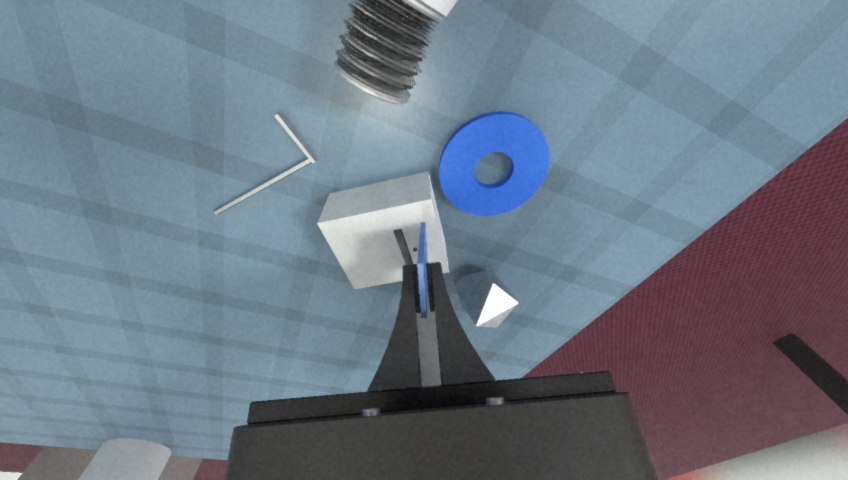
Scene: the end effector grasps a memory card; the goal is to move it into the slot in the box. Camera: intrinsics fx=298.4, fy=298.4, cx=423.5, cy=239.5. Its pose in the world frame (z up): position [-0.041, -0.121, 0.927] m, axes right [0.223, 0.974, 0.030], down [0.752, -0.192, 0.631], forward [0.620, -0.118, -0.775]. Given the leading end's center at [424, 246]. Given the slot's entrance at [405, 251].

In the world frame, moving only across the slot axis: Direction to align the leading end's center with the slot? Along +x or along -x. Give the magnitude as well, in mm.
+x, 2.4 mm
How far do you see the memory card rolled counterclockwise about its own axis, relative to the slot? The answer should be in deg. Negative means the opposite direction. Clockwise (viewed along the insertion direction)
-10
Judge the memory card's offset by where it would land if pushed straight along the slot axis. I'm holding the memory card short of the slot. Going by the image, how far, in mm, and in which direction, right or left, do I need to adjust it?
8.8 mm, left
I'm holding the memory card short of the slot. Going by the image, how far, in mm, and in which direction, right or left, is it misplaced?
8.8 mm, right
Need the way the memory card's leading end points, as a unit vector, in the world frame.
[0.18, 0.02, -0.98]
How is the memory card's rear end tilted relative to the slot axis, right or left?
left
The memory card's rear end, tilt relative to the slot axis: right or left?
left
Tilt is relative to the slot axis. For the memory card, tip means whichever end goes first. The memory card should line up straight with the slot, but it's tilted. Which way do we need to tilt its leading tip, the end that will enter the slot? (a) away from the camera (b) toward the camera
b
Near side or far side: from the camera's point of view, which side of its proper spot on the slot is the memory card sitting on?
Near side
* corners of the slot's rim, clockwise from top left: [392, 230], [401, 228], [415, 269], [408, 271]
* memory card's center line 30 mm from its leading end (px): [422, 289]
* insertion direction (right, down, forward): [-0.03, -0.63, 0.78]
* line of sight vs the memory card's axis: 30°
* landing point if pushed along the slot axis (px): [424, 243]
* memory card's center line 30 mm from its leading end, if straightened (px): [427, 299]
